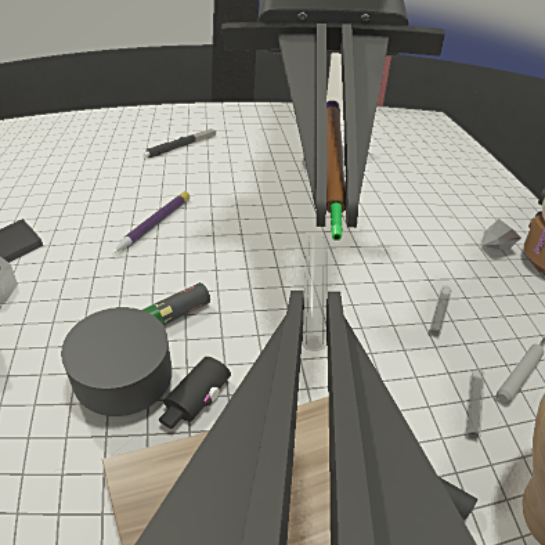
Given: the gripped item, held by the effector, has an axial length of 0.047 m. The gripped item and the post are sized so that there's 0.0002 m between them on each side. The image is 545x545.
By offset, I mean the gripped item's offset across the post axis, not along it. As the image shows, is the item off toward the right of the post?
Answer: No
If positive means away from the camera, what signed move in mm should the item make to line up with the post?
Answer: +4.2 mm
